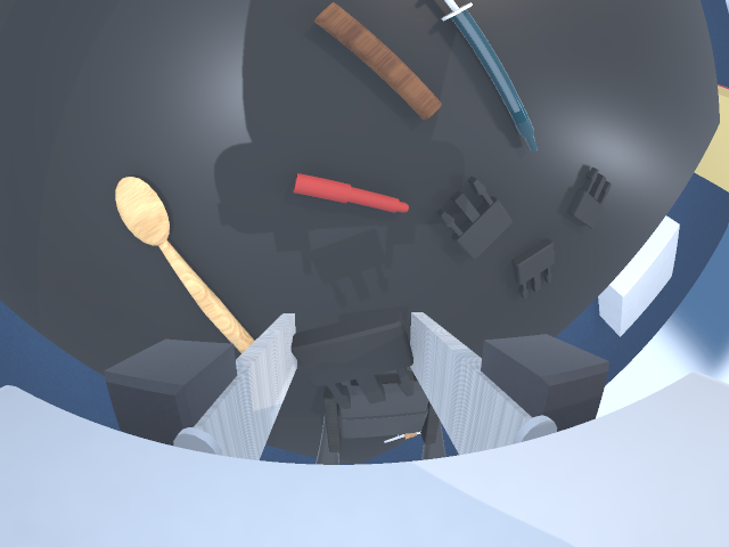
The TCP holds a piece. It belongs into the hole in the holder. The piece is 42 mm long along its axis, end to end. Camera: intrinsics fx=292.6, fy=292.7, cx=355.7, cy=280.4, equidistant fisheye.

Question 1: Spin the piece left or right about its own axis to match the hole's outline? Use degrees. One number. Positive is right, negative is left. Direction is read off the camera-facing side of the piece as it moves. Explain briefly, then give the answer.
Across its leading end, its midline runs from (343, 403) to (412, 389)
Matched to the hole, that would run from (343, 404) to (412, 388)
So it's rolled about 1° left
So: 1

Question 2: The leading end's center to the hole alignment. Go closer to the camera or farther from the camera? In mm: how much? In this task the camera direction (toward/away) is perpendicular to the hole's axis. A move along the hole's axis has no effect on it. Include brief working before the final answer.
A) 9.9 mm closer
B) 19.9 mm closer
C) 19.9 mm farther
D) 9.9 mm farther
Leading end at (377, 397), hole at (385, 378)
Gap along the axis ≈ 13.1 mm
Pushed straight in, it lands at (376, 412)
Its miss has a component of 35.1 px closer to the camera
Scale that way ≈ 1.76 px/mm
Offset = 35.1 / 1.76 = 19.9 mm
So: C

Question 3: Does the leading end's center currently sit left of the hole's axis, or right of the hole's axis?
left

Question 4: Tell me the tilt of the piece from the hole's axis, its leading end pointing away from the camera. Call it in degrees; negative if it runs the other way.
4

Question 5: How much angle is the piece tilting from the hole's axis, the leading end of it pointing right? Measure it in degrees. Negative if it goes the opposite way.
17
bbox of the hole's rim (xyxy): [349, 370, 420, 386]
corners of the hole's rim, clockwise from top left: (349, 375), (417, 370), (420, 380), (350, 386)
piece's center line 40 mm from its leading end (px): (345, 333)
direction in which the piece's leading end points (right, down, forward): [0.30, 0.78, 0.55]
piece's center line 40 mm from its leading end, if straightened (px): (382, 326)
